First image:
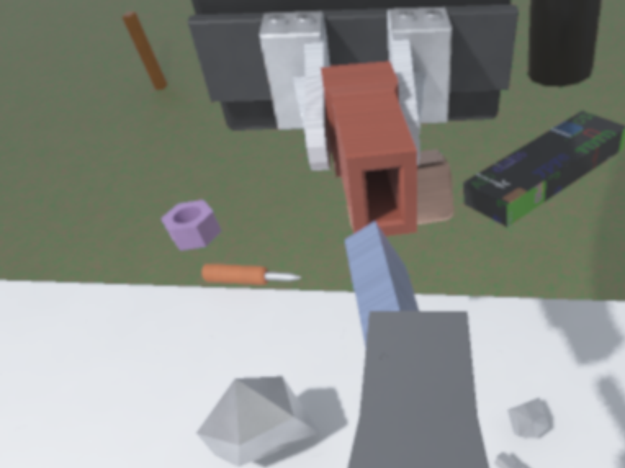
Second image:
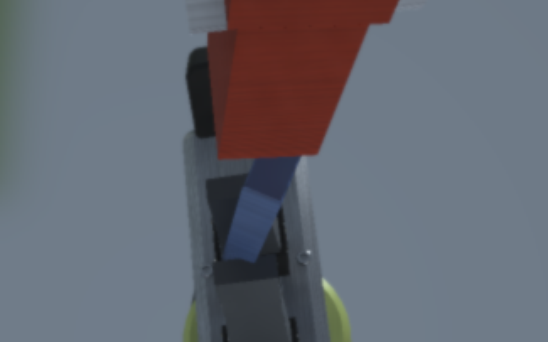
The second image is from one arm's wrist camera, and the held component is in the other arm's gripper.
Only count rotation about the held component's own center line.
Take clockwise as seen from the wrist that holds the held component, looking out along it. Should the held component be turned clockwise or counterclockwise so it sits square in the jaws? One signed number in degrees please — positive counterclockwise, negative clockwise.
-27

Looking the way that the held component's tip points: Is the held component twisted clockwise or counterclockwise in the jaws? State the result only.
counterclockwise

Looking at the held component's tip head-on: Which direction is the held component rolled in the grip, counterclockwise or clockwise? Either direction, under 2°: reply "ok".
clockwise

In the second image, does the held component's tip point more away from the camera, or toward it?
toward

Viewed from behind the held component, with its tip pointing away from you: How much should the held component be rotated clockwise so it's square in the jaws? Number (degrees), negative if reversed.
+27
